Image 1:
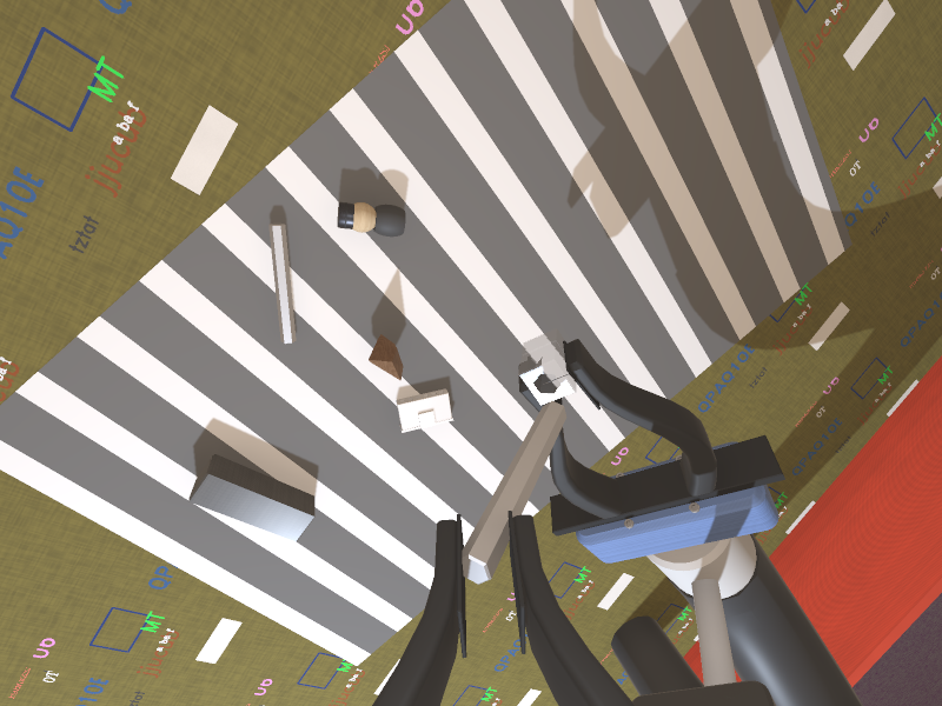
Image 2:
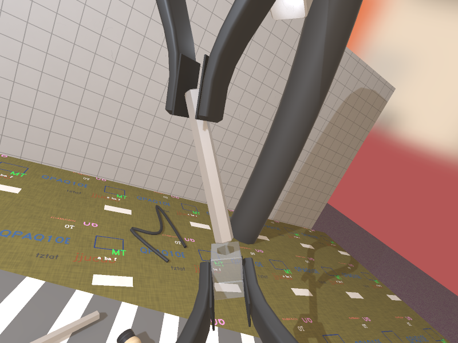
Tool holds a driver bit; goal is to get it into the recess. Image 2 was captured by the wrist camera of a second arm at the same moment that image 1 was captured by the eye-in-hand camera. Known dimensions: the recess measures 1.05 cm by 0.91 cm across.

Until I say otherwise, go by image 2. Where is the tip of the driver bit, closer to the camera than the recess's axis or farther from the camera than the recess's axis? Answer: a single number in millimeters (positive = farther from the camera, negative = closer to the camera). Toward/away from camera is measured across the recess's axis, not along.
-6.8

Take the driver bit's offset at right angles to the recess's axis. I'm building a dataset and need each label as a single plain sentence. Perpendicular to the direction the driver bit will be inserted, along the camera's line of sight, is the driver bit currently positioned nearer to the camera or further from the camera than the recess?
It is positioned nearer to the camera.

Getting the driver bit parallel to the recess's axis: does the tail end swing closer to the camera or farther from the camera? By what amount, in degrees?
Closer, 13°

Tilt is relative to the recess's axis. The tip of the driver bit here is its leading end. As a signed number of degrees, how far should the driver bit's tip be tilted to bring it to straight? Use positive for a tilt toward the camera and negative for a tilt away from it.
-13°

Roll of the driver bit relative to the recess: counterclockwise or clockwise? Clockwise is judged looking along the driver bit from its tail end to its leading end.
Clockwise

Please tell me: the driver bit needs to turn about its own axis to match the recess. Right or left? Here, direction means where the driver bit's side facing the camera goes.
Right
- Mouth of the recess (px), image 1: [547, 383]
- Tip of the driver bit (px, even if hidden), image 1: [554, 411]
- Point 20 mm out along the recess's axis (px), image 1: [544, 418]
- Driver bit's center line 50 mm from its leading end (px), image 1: [509, 499]
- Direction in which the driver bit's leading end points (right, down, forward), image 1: [0.40, -0.42, 0.82]
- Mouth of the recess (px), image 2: [225, 249]
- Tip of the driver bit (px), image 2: [224, 241]
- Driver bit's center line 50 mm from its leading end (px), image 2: [204, 143]
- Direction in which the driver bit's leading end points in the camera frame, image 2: [0.21, 0.98, -0.02]
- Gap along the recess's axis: 8.7 mm
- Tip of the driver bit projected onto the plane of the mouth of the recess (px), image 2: [226, 256]
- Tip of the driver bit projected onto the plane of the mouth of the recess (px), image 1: [555, 396]

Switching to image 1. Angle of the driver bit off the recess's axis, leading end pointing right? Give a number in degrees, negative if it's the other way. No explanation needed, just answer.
13

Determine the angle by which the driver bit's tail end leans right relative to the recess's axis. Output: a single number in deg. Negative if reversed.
-13
